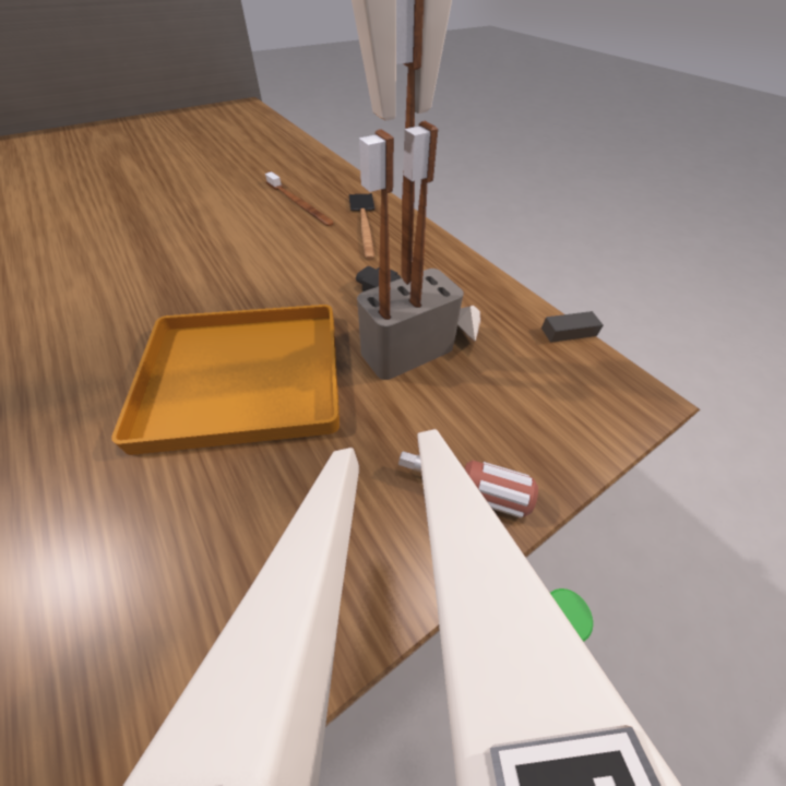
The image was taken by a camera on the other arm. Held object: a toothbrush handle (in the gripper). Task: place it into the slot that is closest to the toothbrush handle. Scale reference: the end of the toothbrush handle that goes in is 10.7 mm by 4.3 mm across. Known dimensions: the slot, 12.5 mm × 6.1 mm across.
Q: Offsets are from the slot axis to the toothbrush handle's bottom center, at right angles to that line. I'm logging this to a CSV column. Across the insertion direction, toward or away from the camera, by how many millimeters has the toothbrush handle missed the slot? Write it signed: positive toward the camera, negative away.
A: 4.5
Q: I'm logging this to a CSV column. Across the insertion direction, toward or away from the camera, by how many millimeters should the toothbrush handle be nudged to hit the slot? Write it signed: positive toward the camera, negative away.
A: -4.5
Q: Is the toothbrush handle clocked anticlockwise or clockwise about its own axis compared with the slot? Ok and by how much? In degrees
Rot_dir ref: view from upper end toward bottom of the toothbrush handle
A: Unclear from this view: somewhere between 18° clockwise and 11° anticlockwise. A closer look or another angle would help.
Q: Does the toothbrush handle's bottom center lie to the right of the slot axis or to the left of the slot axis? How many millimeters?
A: 1.7 mm right
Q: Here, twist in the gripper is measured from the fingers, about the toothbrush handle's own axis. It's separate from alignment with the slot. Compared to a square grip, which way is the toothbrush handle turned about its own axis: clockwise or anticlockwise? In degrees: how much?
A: Can't tell exactly from this view: probably between 22° clockwise and 6° anticlockwise. I'd look again from closer, or from another side.
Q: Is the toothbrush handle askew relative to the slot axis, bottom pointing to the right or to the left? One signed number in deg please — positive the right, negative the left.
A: 1
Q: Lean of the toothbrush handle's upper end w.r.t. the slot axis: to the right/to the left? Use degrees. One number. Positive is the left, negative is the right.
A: 1
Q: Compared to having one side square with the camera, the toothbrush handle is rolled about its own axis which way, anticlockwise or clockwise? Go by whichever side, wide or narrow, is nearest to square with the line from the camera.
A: Anticlockwise
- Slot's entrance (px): [403, 290]
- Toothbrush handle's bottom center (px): [406, 282]
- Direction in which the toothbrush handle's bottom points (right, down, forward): [0.00, 0.62, 0.79]
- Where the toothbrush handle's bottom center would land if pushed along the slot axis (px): [405, 294]
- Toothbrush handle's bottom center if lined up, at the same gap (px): [403, 278]
